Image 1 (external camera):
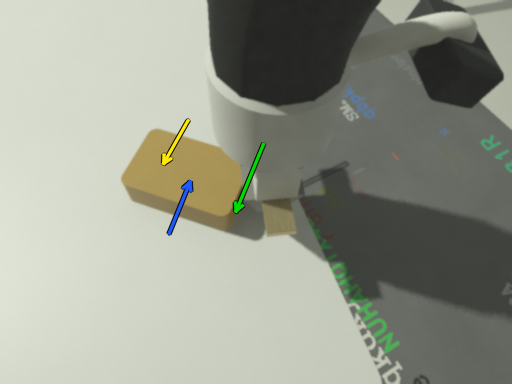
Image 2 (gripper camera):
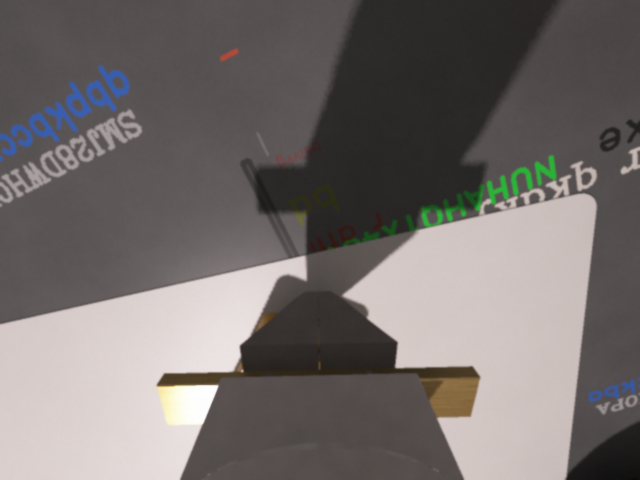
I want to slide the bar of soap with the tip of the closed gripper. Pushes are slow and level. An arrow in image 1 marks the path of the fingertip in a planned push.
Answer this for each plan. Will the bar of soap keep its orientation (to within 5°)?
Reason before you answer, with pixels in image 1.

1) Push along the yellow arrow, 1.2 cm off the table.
Center of mass: [189, 178]
Path: [188, 120] to [163, 163]
Looking along the push, its line passes 2.7 cm right of the center of mass.
Pushing on the right turns it counterclockwise.
Answer: No.
